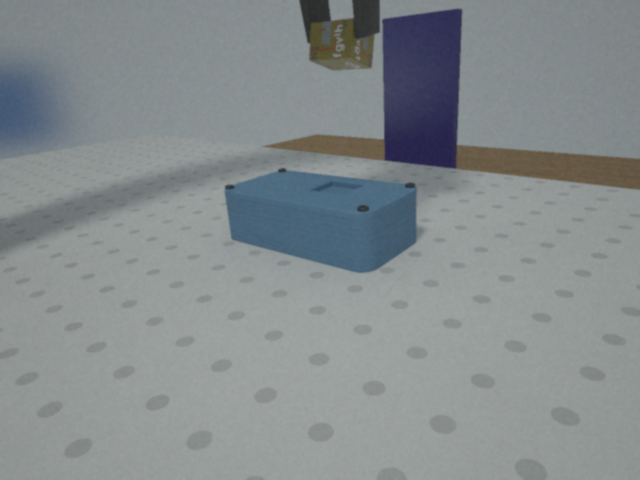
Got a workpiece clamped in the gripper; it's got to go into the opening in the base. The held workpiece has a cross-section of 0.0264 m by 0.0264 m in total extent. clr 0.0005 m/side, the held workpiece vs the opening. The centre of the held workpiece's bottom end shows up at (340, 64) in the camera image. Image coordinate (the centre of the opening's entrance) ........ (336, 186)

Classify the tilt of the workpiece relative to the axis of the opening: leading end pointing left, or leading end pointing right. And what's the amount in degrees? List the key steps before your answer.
Leading end at (340, 64)
20 mm back along its center line: (343, 27)
If it were straight, that would be at (339, 26)
The difference has a component of 4.5 px right
At about 1.8 px/mm, that's 4.5 / 1.8 = 2.5 mm
Its back end leans asin(2.5 / 20) = 7° that way, so its leading end points left
Answer: left, 7°

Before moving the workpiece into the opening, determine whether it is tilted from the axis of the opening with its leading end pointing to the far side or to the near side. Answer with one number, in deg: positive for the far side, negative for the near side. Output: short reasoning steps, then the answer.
If it were straight, the workpiece would be seen about 89° from end-on
It's seen about 102° from end-on
Its back end leans 102 - 89 = 13° to the far side, so its leading end points to the near side
Answer: -13

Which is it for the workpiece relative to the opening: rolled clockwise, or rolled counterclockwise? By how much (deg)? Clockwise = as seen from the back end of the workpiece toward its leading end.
counterclockwise, 7°

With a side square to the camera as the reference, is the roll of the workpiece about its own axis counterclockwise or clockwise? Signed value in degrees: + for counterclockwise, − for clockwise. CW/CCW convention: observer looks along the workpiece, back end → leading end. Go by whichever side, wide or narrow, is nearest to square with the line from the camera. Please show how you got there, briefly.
Across its leading end, its midline runs from (321, 66) to (361, 63)
Square to the camera, that would run from (317, 63) to (364, 66)
So it's rolled about 30° clockwise
Answer: -30

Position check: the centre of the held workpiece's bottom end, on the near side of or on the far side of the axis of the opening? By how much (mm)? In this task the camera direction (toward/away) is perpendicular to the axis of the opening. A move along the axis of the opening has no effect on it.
Hard to tell from this view: probably between 8.0 mm to the near side and 3.0 mm to the far side. A closer look or another angle would help.
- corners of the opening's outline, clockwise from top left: (305, 188), (332, 179), (366, 183), (340, 193)
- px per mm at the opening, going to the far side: 0.4
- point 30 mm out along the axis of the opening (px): (333, 138)
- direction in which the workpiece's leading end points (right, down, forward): [-0.07, 0.99, 0.15]
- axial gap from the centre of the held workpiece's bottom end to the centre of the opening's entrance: 71.7 mm
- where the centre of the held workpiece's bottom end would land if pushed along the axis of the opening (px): (346, 187)
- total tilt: 15°
